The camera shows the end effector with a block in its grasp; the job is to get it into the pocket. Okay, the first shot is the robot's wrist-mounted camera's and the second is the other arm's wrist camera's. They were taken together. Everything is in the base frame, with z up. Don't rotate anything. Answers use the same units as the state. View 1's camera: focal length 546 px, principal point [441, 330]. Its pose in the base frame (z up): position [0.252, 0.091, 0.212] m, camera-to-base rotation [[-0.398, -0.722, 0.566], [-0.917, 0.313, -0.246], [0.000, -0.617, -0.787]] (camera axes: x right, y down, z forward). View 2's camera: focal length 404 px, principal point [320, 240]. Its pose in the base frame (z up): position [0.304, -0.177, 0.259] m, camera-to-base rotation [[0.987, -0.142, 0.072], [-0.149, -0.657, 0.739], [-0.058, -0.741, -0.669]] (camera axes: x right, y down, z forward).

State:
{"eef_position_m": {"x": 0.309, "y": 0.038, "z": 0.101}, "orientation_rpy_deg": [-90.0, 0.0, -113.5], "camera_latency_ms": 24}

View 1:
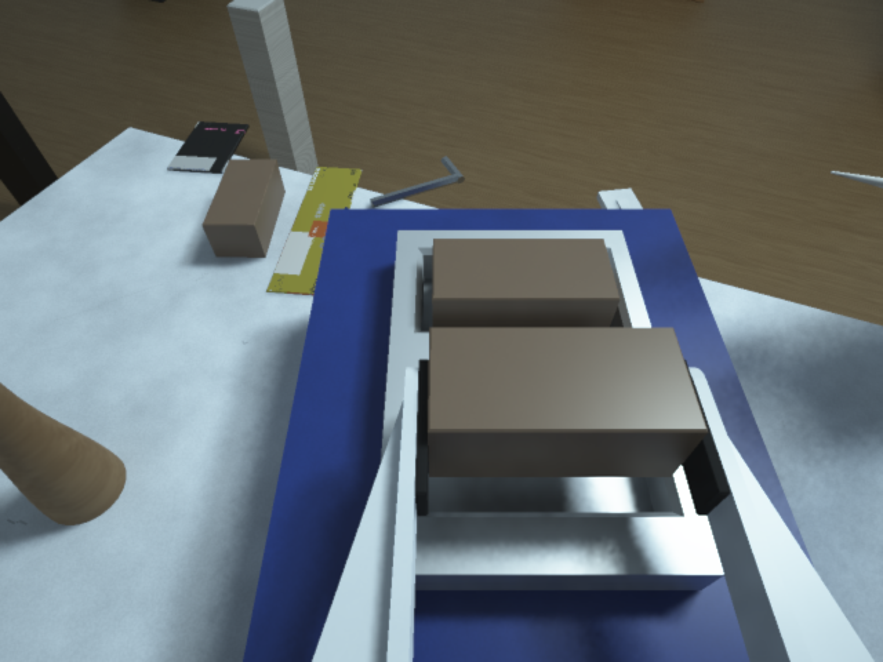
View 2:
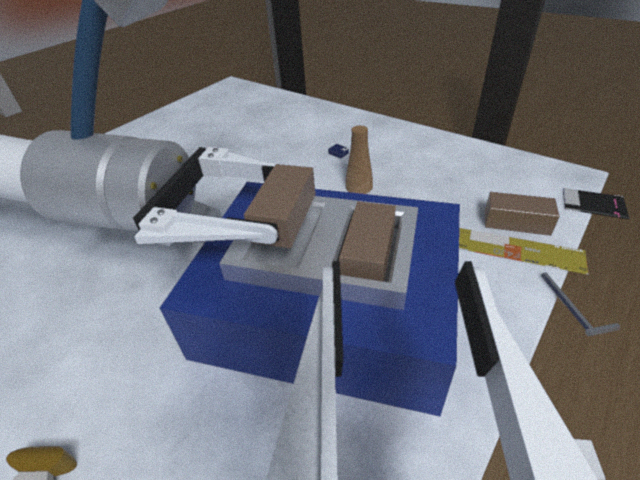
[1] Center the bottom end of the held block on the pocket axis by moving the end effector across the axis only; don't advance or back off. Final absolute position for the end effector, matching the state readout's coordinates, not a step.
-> {"x": 0.309, "y": 0.038, "z": 0.101}

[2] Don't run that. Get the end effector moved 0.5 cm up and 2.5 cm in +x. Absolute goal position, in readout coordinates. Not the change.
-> {"x": 0.334, "y": 0.038, "z": 0.106}
